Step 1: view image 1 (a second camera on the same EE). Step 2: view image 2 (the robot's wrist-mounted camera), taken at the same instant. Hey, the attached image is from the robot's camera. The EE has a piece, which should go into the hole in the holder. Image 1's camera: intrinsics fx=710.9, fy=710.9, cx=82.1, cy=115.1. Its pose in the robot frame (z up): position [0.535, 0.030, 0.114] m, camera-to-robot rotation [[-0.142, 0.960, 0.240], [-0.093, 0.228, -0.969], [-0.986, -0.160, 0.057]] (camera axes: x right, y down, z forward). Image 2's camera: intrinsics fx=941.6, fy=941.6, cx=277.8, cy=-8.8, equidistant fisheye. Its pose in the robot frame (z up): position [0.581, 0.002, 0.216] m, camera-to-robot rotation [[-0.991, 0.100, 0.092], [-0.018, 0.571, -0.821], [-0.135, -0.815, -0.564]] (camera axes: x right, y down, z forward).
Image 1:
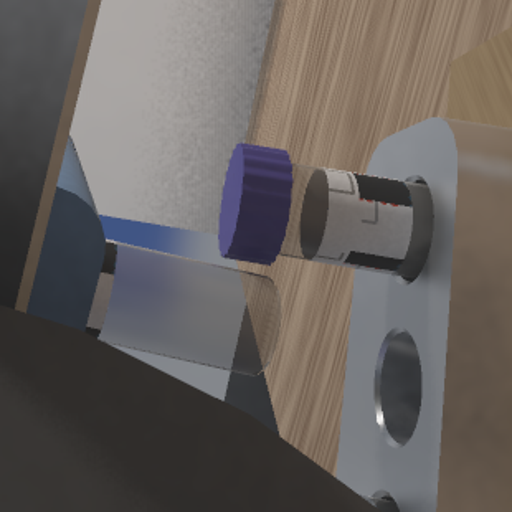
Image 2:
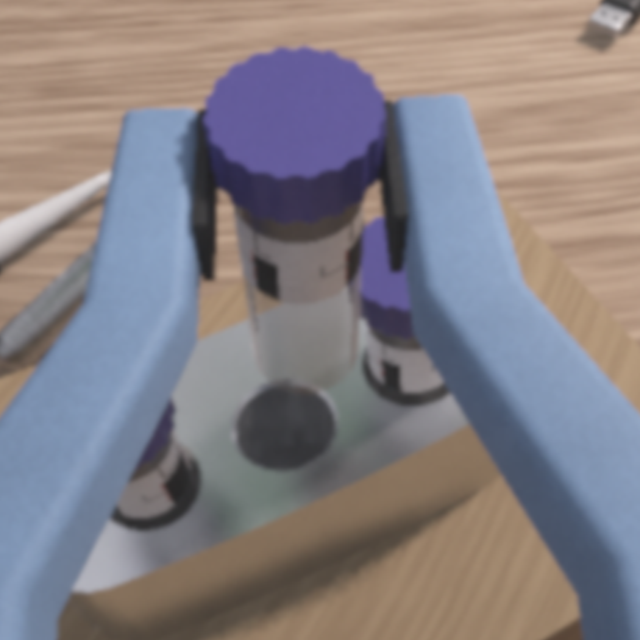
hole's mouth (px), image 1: (396, 385)
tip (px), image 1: (264, 326)
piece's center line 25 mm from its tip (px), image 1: (125, 295)
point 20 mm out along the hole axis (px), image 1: (282, 365)
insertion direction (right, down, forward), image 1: [0.99, 0.16, -0.06]
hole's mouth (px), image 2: (284, 423)
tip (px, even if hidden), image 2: (305, 350)
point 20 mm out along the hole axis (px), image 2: (268, 368)
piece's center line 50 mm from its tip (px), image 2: (296, 155)
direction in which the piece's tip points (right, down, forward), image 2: [0.04, 0.77, 0.63]
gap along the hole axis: 24.6 mm
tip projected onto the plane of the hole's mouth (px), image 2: (320, 421)
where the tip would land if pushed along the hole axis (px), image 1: (405, 351)
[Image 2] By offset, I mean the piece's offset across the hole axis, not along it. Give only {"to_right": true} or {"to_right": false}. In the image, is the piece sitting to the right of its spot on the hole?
{"to_right": true}
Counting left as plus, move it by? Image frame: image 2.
6.6 mm
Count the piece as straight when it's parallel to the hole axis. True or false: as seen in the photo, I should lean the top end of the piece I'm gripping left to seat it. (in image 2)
True
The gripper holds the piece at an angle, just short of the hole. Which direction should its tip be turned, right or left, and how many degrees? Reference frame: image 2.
Right, 4.2 degrees
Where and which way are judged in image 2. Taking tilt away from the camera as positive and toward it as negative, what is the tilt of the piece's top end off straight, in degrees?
-5.4°
